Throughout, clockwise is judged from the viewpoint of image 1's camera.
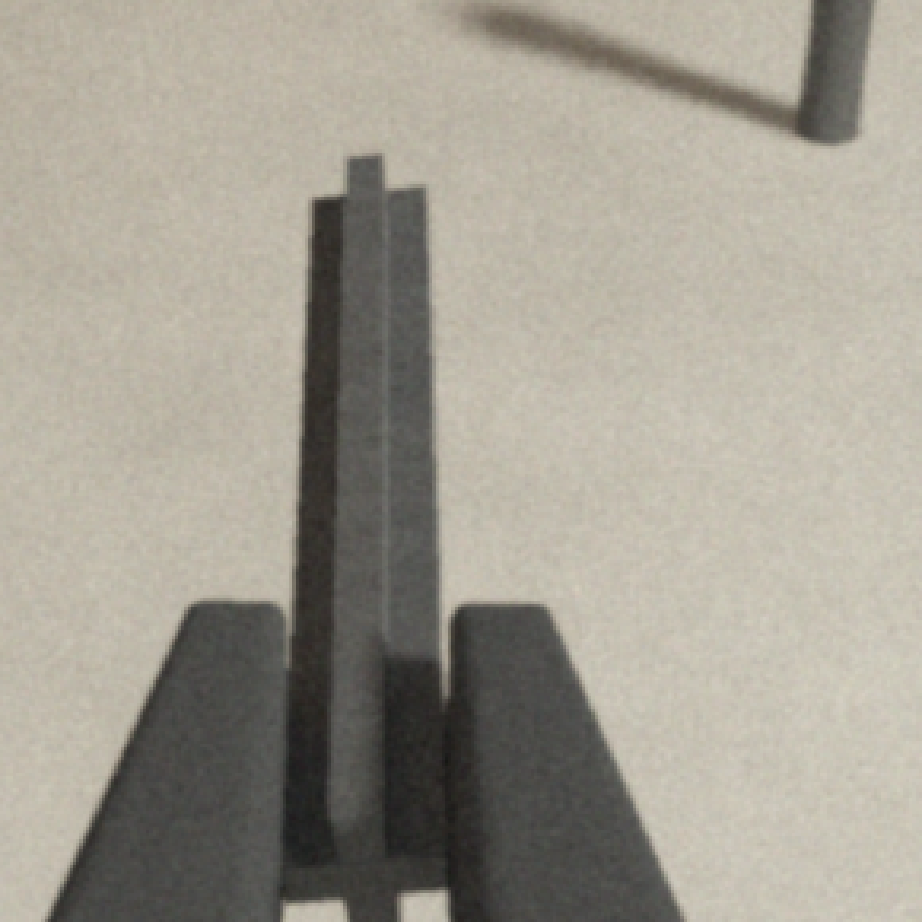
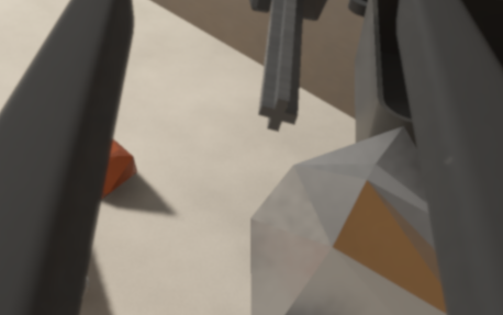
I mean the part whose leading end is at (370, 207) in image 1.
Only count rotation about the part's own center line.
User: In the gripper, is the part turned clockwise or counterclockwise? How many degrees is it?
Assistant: 7.2° counterclockwise
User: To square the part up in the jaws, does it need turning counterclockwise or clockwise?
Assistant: Clockwise
